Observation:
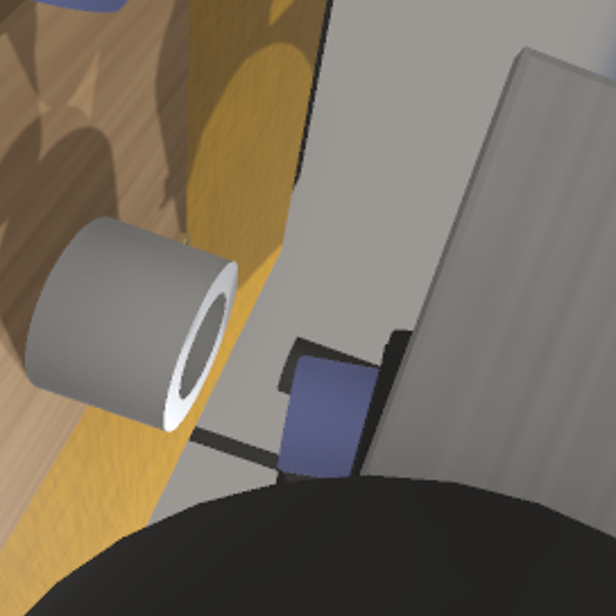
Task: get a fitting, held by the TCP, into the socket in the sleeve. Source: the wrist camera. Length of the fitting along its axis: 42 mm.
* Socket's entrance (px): [203, 345]
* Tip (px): [288, 411]
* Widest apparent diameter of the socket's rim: 115 px
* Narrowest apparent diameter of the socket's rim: 21 px
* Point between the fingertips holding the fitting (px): [403, 418]
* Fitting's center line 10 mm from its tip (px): [344, 421]
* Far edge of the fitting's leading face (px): [290, 411]
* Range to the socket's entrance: 14.6 cm
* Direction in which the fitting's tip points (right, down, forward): [-0.98, -0.19, -0.10]
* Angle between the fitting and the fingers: 94°
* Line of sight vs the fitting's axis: 88°
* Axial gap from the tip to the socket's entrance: 0.020 m
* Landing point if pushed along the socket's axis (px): [182, 374]
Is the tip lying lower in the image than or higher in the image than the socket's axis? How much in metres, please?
0.006 m lower
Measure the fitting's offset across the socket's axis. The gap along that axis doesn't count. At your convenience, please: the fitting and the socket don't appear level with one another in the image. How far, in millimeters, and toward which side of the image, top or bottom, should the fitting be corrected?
Toward the top, 6 mm
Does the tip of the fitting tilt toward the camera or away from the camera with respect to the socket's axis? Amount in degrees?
1° toward
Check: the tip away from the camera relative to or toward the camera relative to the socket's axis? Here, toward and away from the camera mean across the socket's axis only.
Toward
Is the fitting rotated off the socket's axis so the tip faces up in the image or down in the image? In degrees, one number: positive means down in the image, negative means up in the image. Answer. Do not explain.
9
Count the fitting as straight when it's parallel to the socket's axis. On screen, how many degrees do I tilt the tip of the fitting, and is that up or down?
9°, up
